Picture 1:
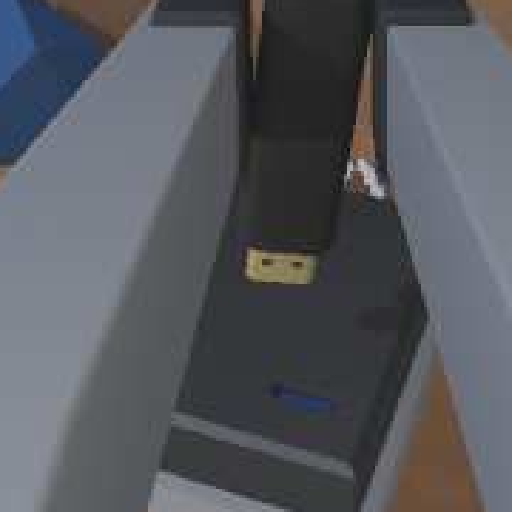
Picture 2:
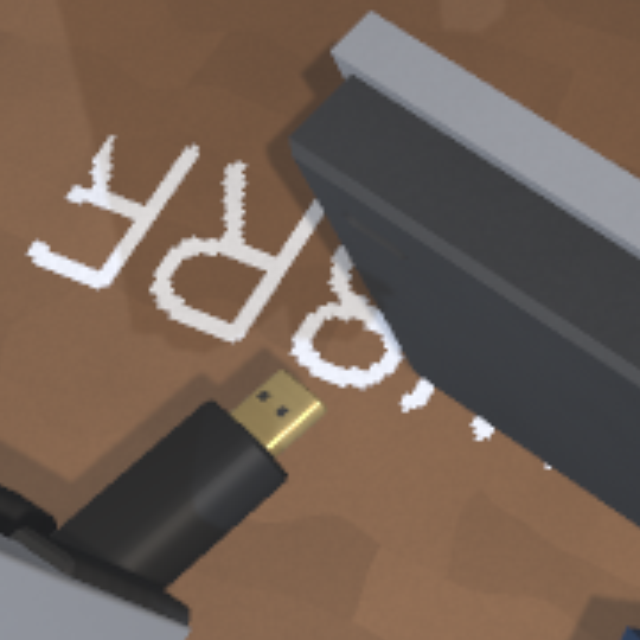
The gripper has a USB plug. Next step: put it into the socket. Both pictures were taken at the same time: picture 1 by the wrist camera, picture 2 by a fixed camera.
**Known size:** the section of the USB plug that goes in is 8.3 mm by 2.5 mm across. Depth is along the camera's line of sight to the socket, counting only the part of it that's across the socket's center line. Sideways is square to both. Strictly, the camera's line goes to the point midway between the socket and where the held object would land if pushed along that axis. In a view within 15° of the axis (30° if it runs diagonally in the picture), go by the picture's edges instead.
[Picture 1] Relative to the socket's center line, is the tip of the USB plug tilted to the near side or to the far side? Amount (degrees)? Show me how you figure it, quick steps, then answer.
If it were straight, the USB plug would be seen about 47° from end-on
It's seen about 45° from end-on
Its rear end leans 47 - 45 = 2° to the near side, so its tip points to the far side
Final answer: 2° to the far side
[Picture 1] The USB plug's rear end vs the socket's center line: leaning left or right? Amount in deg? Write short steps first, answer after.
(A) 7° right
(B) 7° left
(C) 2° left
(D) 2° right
Tip at (279, 275)
30 mm back along its center line: (307, 82)
If it were straight, that would be at (277, 75)
The difference has a component of 30.3 px right
At about 8.8 px/mm, that's 30.3 / 8.8 = 3.4 mm
Its rear end leans asin(3.4 / 30) = 7° that way, so its tip points left
Final answer: A
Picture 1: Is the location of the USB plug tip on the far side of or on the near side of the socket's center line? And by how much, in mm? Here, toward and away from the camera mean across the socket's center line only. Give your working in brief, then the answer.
Picture 1: tip at (279, 275), socket at (304, 396)
Picture 2: tip at (305, 388), socket at (374, 235)
Let g be the gap along the axis, d the offset away from picture 1's camera, and s the offset to the right in picture 1
s ≈ -3.0 mm
In picture 1 it looks 13.8 mm out along the axis: 0.67 g + 0.74 d + 0.01 s = 13.8
In picture 2 it looks 15.5 mm out along the axis: 0.97 g + 0.14 d + 0.18 s = 15.5
Solving: g = 15.9 mm, d = 4.3 mm
Final answer: 4.3 mm to the far side
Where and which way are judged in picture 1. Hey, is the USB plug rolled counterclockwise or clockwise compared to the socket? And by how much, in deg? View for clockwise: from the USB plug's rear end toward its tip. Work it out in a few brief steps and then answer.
Across its tip, its midline runs from (246, 273) to (312, 278)
Matched to the socket, that would run from (248, 265) to (310, 286)
So it's rolled about 19° counterclockwise
Final answer: 19° counterclockwise
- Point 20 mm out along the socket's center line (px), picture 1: (304, 276)
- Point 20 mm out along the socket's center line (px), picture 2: (234, 383)
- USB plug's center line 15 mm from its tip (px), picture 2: (185, 494)
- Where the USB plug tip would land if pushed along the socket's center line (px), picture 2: (414, 272)
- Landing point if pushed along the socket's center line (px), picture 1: (280, 369)
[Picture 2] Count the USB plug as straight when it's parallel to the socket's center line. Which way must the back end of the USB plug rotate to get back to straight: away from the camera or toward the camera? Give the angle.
Toward the camera, 4°
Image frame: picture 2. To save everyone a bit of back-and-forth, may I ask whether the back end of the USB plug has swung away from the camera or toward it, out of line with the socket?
Away
